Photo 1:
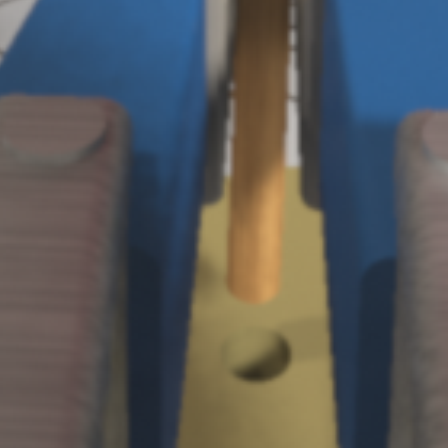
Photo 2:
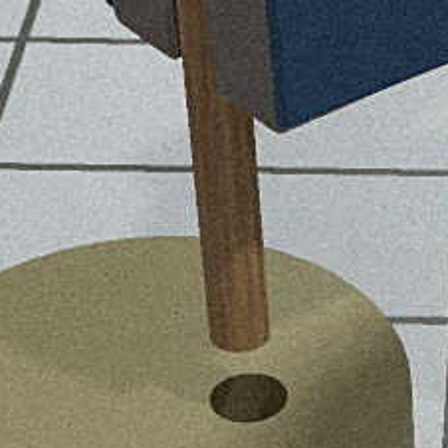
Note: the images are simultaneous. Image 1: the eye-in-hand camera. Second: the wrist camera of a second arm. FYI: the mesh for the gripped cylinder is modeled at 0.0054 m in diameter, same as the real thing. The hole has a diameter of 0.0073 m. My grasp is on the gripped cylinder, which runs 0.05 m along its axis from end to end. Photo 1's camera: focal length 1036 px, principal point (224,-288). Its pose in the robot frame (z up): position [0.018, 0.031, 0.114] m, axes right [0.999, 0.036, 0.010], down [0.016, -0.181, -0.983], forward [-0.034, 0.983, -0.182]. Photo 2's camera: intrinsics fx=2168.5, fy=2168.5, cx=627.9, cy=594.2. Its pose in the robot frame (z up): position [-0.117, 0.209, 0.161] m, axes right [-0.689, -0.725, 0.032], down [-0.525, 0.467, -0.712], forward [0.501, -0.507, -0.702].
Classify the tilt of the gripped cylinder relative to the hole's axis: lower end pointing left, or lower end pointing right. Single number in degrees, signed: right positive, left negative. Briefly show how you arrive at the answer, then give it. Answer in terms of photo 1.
Lower end at (253,282)
20 mm back along its center line: (260,106)
If it were straight, that would be at (256,102)
The difference has a component of 4.2 px right
At about 10.28 px/mm, that's 4.2 / 10.28 = 0.4 mm
Its back end leans asin(0.4 / 20) = 1° that way, so its lower end points left
=> -1
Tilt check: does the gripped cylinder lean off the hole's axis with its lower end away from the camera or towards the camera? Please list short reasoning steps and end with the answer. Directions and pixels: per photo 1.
Lower end at (253,282)
20 mm back along its center line: (260,106)
If it were straight, that would be at (256,102)
The difference has a component of 4.6 px towards the camera
At about 5.68 px/mm, that's 4.6 / 5.68 = 0.8 mm
Its back end leans asin(0.8 / 20) = 2° that way, so its lower end points away from the camera
=> away
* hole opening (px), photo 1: (256,353)
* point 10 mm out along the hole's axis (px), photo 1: (257,266)
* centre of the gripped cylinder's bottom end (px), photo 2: (240,334)
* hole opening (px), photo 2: (248,397)
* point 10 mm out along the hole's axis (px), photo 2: (238,311)
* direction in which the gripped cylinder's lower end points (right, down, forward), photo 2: [-0.05, 0.74, 0.67]
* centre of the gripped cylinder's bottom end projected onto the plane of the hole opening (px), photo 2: (247,401)
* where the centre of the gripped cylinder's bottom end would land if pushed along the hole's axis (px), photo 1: (251,350)
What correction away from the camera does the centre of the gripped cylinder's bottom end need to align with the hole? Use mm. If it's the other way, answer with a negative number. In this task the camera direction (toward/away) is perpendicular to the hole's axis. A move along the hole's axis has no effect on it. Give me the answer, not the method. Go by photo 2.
0.6
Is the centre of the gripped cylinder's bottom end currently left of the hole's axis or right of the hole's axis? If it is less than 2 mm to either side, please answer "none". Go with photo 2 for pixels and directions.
none
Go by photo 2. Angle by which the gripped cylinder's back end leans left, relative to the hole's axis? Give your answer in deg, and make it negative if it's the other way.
-1
